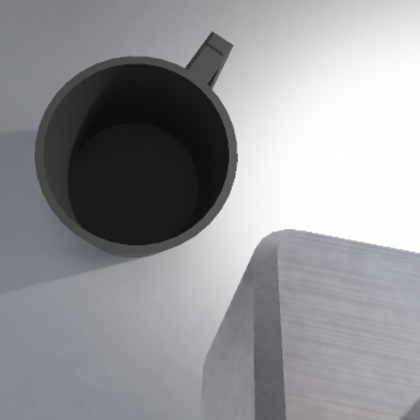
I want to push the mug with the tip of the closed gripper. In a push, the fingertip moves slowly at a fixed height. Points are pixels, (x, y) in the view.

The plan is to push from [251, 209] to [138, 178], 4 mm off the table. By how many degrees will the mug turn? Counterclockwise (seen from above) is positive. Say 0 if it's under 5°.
0
